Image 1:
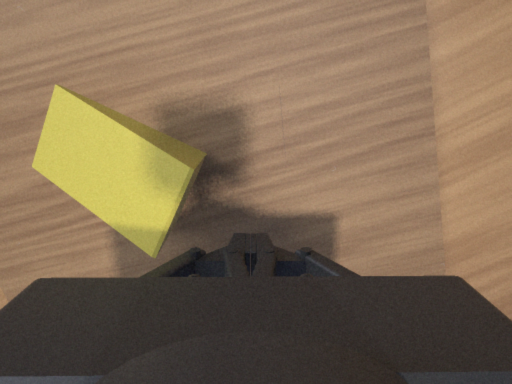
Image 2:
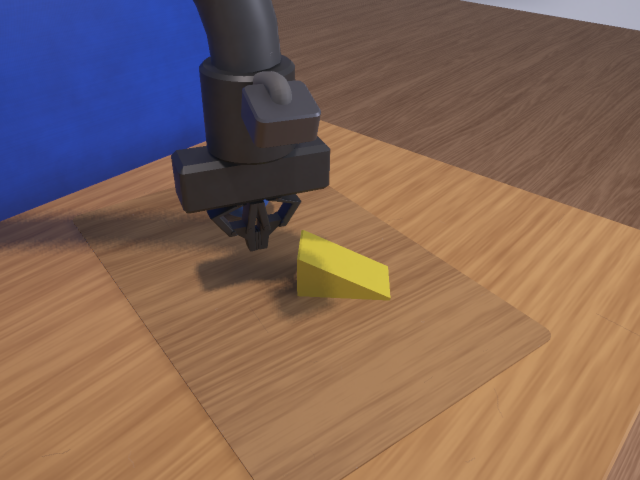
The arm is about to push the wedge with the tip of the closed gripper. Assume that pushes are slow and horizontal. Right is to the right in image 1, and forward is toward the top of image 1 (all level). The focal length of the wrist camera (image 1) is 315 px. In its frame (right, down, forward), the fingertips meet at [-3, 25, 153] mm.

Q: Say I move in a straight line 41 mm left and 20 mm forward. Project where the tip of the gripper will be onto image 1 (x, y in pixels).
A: [161, 205]

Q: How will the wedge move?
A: It slides along with almost no turn.
